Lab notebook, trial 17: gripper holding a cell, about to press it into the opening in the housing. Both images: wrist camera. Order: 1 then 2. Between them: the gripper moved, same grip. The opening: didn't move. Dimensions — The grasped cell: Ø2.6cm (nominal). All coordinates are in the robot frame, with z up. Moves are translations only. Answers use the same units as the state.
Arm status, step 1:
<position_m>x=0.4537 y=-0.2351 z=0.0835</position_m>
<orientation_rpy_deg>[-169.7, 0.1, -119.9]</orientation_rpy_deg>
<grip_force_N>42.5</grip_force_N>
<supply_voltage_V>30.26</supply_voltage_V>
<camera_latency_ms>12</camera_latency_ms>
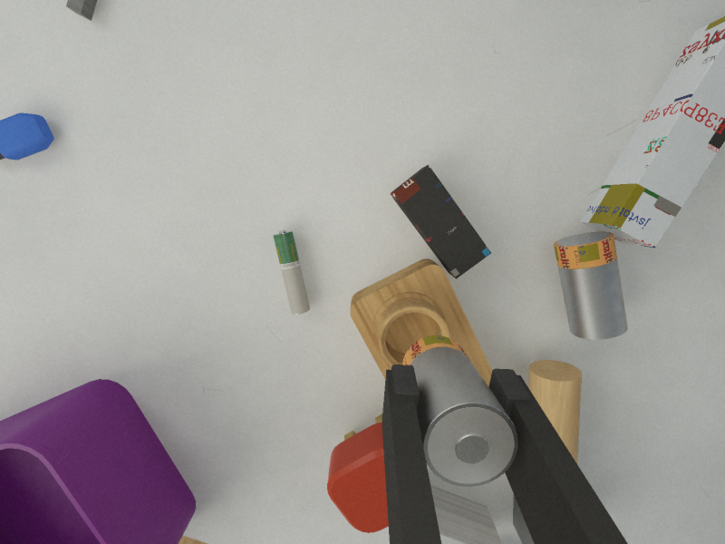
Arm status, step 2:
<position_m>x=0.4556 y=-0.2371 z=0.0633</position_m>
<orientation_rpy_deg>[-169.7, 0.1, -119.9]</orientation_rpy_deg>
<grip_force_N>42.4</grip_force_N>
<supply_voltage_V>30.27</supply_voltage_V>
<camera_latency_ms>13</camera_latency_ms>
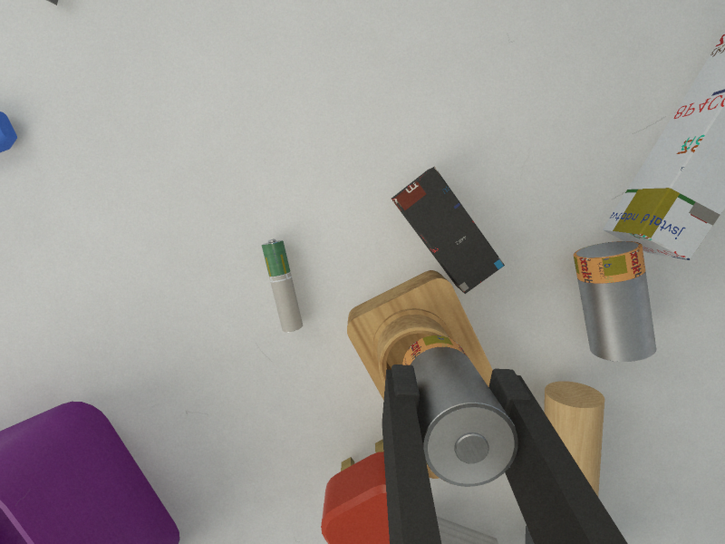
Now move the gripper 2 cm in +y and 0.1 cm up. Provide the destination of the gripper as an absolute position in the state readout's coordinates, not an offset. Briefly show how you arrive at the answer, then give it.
Now at x=0.4556 y=-0.2371 z=0.0633
Move by x=0.0000 y=0.0200 z=0.0010
x: 0.4556 + 0.0000 = 0.4556
y: -0.2371 + 0.0200 = -0.2171
z: 0.0633 + 0.0010 = 0.0643
Final answer: x=0.4556 y=-0.2171 z=0.0643
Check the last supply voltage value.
30.27 V
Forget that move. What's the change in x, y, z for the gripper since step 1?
x=0.0019 y=-0.0020 z=-0.0202
